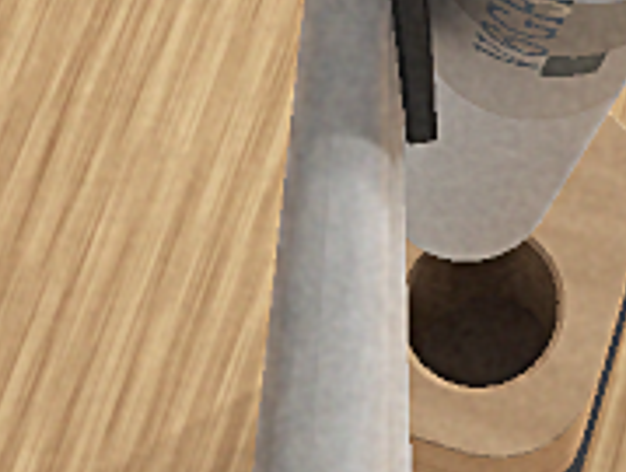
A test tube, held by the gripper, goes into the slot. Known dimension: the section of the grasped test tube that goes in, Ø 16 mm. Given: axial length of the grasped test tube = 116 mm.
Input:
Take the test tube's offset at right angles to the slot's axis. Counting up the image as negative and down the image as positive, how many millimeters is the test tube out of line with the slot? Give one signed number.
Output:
-5 mm
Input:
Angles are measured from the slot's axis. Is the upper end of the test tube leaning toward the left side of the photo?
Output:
No
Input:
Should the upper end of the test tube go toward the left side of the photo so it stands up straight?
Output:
Yes
